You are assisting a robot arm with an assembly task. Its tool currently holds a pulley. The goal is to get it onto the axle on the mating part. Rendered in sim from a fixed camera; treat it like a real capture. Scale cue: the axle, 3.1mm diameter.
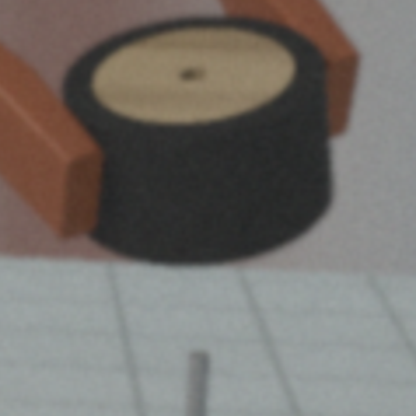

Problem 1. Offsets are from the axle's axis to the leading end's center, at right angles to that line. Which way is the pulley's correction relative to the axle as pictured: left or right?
Right

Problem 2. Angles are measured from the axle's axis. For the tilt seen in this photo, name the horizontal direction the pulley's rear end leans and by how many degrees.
Left, 8°

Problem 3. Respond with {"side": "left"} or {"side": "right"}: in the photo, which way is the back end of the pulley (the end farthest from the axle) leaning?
{"side": "left"}

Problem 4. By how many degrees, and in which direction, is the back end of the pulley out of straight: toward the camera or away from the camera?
19°, toward the camera

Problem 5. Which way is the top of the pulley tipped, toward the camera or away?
toward

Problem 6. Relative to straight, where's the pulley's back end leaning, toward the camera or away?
It's leaning toward the camera.
